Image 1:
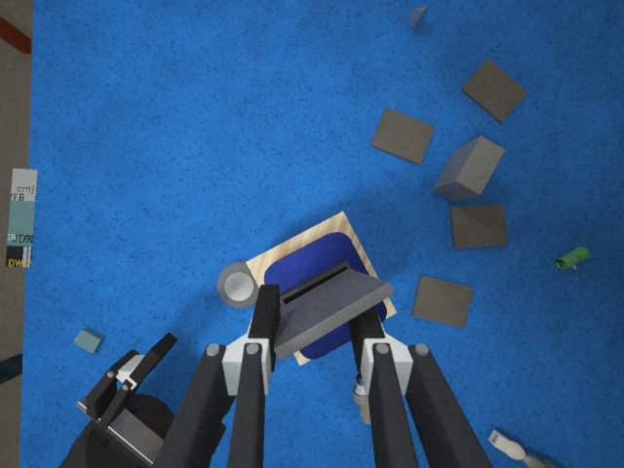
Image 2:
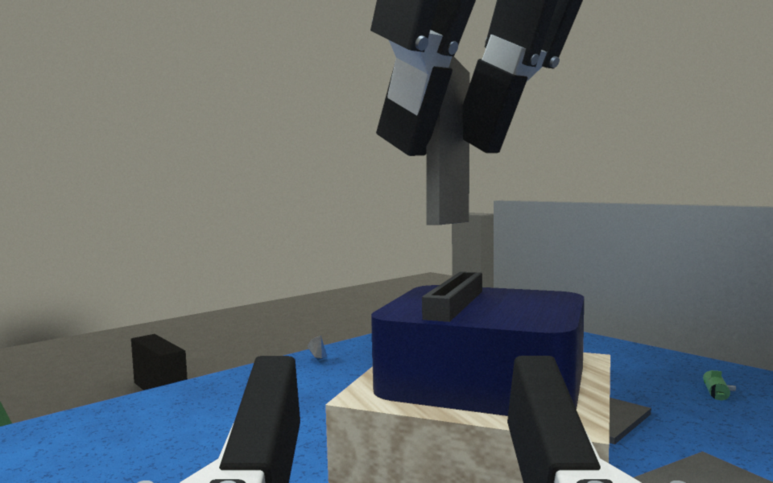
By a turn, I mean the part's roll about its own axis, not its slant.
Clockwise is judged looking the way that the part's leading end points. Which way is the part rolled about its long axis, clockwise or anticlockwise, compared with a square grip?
anticlockwise

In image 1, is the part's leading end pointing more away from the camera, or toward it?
away
